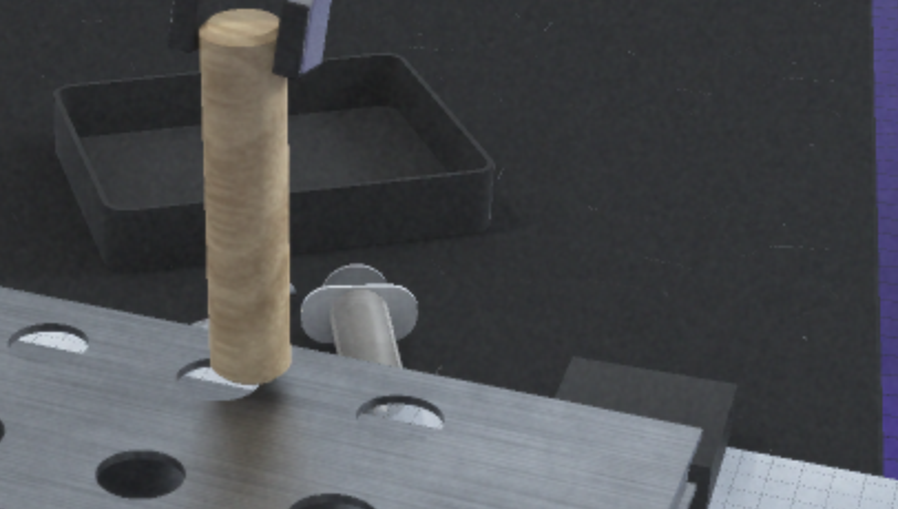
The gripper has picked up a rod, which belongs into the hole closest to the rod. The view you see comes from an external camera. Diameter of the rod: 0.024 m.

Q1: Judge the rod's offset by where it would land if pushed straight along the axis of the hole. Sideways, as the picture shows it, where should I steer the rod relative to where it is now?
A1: Further left

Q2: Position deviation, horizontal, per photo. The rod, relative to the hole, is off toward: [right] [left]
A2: Right
